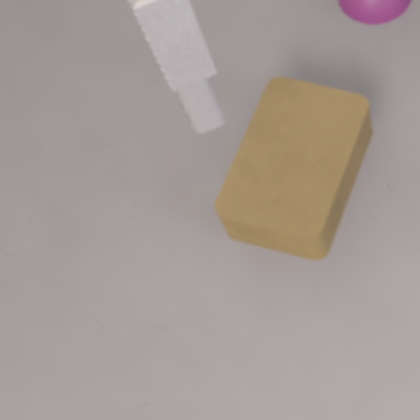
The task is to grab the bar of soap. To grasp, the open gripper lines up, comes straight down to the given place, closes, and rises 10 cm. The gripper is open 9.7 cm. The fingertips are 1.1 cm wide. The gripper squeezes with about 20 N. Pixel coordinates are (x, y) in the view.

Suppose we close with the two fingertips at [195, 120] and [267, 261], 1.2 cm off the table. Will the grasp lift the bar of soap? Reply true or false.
false
